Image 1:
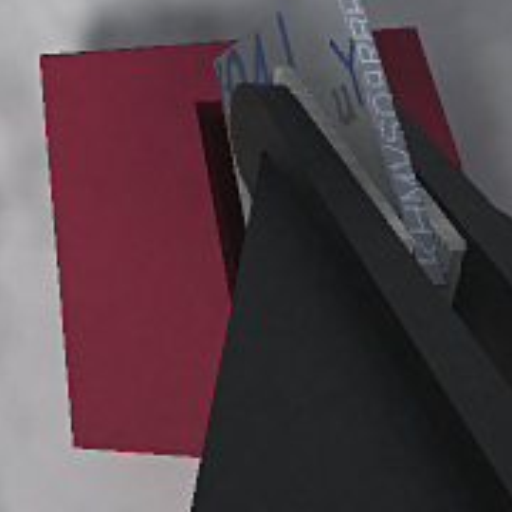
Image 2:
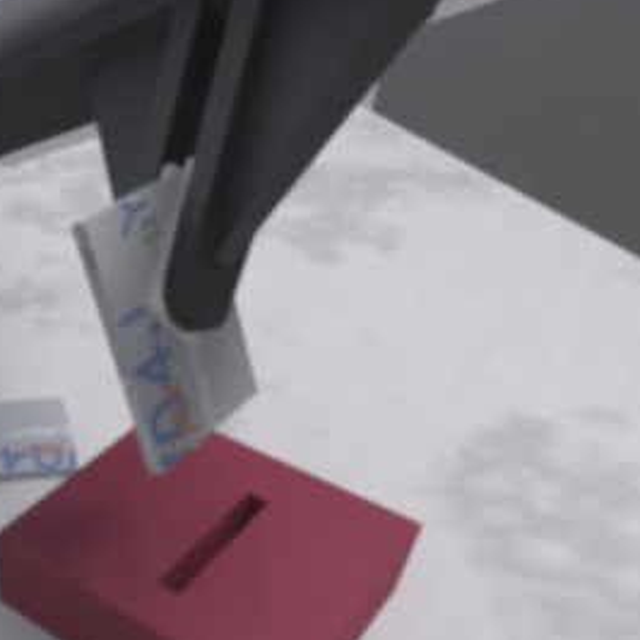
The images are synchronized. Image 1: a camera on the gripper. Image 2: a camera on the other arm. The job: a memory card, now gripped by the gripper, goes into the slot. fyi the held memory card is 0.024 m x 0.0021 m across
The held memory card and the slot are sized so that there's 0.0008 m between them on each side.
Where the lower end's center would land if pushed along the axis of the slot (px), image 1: [261, 203]
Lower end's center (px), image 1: [245, 177]
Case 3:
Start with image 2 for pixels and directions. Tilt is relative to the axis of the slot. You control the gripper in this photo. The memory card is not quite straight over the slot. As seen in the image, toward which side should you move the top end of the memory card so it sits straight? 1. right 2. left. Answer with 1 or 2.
1
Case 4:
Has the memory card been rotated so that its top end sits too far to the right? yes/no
no
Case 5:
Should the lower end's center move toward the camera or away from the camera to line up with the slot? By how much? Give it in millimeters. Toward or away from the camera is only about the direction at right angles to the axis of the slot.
Toward, 1 mm
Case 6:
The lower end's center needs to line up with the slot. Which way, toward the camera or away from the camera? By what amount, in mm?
Toward, 1 mm
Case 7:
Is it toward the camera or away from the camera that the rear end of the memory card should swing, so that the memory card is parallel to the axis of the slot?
Toward
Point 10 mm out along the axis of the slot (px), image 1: [220, 199]
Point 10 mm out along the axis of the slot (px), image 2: [225, 489]
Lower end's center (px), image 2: [207, 431]
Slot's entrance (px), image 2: [216, 540]
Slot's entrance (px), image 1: [230, 211]
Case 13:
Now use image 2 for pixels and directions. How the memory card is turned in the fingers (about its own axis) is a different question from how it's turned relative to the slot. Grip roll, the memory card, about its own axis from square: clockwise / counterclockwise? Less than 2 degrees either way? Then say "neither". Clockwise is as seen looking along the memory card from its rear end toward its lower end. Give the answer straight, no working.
neither
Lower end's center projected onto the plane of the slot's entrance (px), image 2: [191, 532]
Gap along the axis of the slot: 19 mm
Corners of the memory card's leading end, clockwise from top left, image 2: [150, 474], [245, 393], [258, 392], [162, 475]
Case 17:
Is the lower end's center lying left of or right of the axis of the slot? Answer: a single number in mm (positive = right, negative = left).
-4
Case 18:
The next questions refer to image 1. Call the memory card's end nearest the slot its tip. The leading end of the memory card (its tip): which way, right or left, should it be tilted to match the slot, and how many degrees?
Right, 25°
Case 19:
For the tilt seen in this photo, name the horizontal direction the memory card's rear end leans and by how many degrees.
Right, 25°
